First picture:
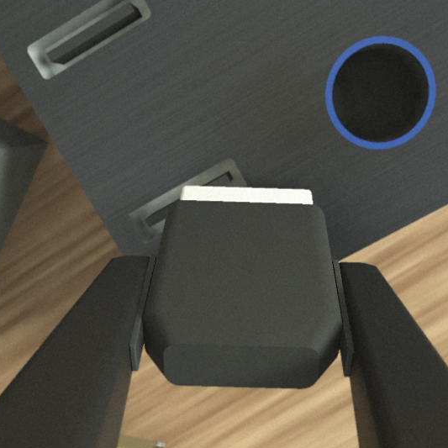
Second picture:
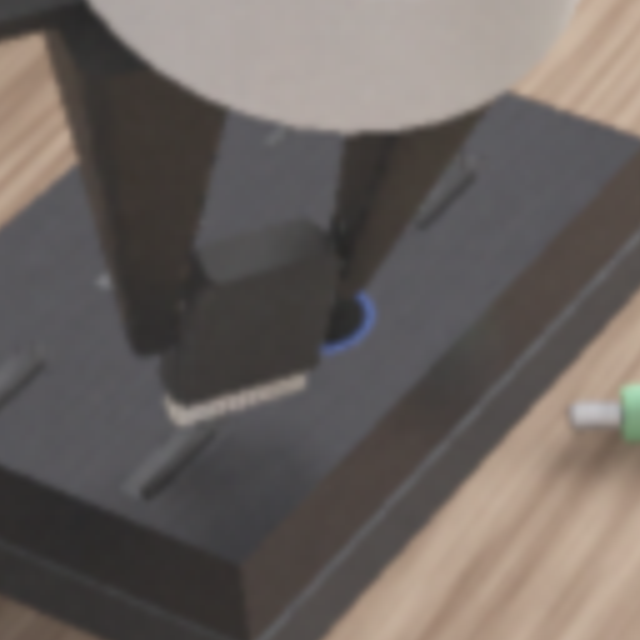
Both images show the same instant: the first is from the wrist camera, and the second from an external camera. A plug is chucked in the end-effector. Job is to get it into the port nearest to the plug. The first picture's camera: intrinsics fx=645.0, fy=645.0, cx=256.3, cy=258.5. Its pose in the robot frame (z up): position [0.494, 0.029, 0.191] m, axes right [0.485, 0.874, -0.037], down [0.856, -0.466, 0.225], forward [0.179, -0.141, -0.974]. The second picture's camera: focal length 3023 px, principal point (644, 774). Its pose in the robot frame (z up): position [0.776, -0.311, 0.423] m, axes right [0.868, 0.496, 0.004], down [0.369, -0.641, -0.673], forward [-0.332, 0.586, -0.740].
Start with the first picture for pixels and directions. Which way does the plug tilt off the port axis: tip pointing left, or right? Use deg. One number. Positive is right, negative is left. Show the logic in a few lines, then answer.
Tip at (246, 202)
30 mm back along its center line: (243, 296)
If it were straight, that would be at (236, 230)
The difference has a component of 6.3 px right
At about 6.48 px/mm, that's 6.3 / 6.48 = 1.0 mm
Its rear end leans asin(1.0 / 30) = 2° that way, so its tip points left
So: -2
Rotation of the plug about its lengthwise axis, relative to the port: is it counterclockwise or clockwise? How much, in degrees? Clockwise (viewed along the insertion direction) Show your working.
Across its tip, its midline runs from (182, 200) to (309, 204)
Matched to the port, that would run from (192, 228) to (302, 174)
So it's rolled about 32° clockwise
So: clockwise, 32°
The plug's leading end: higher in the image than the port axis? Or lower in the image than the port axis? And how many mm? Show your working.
Tip at (246, 202), port at (186, 201)
Gap along the axis ≈ 8.1 mm
Pushed straight in, it lands at (248, 196)
Its miss has a component of 5.1 px up in the image
Scale that way ≈ 4.77 px/mm
Offset = 5.1 / 4.77 = 1.1 mm
So: higher, 1.1 mm
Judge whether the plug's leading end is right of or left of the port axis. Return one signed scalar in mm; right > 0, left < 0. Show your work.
Tip at (246, 202), port at (186, 201)
Gap along the axis ≈ 8.1 mm
Pushed straight in, it lands at (248, 196)
Its miss has a component of 61.7 px right
Scale that way ≈ 4.78 px/mm
Offset = 61.7 / 4.78 = 12.9 mm
So: 12.9
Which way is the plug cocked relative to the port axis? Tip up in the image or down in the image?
up
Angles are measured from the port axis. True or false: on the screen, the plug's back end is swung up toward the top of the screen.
False
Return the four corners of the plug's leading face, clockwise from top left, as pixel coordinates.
(182, 185), (311, 189), (308, 218), (183, 214)
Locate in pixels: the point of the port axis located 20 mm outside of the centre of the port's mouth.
(170, 217)
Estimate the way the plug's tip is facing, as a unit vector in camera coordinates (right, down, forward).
[0.00, -0.56, 0.83]
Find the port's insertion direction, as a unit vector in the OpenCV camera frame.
[0.04, -0.22, 0.97]
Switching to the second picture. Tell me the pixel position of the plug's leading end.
(234, 392)
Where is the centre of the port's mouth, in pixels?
(176, 454)
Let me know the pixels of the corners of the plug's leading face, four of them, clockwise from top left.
(162, 397), (289, 358), (304, 388), (177, 427)
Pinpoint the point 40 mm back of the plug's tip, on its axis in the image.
(257, 269)
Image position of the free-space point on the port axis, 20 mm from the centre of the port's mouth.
(163, 368)
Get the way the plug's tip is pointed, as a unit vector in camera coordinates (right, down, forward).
[-0.22, 0.41, 0.89]
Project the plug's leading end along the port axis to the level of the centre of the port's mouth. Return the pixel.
(238, 426)
